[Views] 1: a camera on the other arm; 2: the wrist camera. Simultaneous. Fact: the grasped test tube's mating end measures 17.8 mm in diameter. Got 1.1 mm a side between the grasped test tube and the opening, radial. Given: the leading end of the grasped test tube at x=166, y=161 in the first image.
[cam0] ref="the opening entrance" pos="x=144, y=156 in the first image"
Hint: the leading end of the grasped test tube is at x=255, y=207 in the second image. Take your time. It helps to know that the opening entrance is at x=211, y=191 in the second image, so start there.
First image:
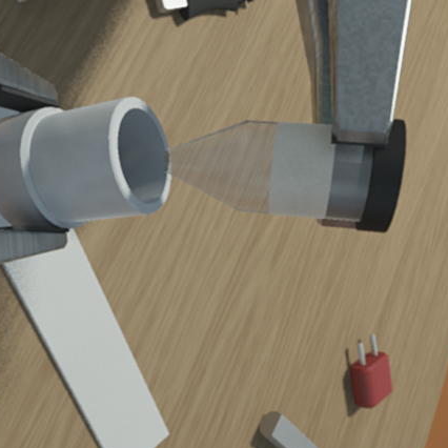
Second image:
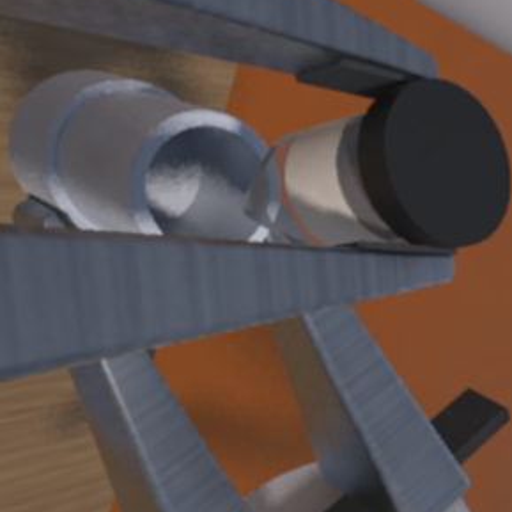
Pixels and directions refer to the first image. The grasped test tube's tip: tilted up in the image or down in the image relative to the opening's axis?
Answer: up
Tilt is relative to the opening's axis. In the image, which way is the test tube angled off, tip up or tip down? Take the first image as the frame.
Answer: Tip up
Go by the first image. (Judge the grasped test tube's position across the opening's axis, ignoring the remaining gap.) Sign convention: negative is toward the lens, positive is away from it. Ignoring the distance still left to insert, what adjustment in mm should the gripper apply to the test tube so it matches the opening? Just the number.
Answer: 2.9
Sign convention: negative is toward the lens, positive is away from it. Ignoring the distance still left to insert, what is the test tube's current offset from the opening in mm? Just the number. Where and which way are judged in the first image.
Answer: -2.9
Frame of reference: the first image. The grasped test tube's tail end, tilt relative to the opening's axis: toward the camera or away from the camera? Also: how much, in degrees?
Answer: away, 14 degrees
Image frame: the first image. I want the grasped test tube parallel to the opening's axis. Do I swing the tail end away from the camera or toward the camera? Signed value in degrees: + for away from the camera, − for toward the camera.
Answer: -14
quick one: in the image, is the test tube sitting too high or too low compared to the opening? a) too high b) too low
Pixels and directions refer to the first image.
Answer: b
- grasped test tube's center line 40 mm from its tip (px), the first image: x=366, y=175
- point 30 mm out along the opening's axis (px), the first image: x=278, y=135
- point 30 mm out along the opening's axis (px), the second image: x=334, y=233
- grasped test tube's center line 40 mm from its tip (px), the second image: x=427, y=169
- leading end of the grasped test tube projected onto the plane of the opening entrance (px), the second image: x=229, y=199
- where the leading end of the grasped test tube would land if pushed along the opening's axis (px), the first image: x=138, y=165
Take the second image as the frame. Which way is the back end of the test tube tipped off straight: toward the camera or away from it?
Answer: The back end is tipped toward the camera.
